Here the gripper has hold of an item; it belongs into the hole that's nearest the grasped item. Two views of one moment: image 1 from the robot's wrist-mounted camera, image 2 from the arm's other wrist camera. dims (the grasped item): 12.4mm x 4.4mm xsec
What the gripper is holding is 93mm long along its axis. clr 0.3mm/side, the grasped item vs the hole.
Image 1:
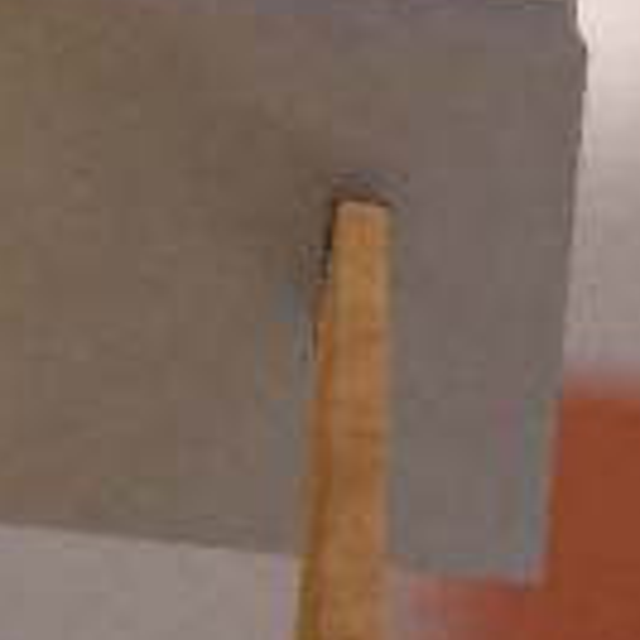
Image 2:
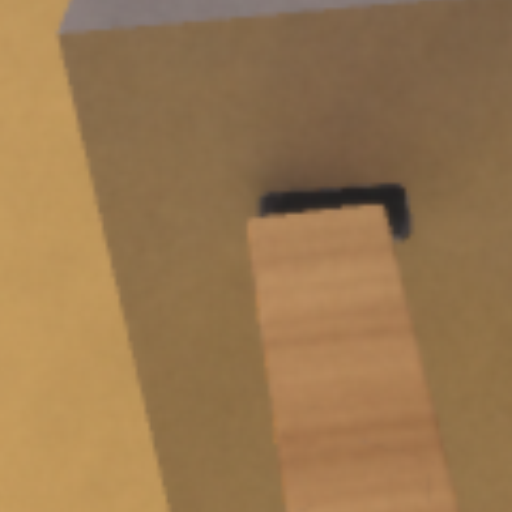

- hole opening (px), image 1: (352, 278)
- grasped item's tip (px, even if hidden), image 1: (353, 267)
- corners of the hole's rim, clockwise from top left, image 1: (331, 198), (388, 204), (373, 358), (316, 351)
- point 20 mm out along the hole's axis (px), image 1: (350, 364)
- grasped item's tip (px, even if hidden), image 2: (316, 230)
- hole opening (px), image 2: (334, 217)
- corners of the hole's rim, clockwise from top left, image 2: (259, 196), (403, 186), (408, 237), (267, 247)
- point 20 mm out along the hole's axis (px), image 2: (314, 344)
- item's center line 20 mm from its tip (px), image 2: (340, 353)
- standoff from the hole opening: 2 mm
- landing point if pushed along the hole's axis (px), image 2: (318, 219)
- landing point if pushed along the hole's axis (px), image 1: (353, 260)

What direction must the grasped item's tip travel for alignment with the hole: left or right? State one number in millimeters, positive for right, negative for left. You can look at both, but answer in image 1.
0

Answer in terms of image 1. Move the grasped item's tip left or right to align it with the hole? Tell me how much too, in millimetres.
0 mm

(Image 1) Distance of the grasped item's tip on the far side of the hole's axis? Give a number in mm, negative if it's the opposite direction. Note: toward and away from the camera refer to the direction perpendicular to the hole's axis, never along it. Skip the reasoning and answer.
-1

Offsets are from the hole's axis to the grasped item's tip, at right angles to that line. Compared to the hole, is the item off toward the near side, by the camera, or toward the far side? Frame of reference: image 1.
Toward the near side, 1 mm.

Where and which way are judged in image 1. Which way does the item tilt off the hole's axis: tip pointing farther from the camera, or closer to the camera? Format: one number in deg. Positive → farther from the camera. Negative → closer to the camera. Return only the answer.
-10.8

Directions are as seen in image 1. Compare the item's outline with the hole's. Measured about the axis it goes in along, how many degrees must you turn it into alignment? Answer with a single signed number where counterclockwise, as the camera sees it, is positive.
+3.4 degrees

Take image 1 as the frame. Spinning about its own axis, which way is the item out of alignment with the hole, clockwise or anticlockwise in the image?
It's out clockwise.
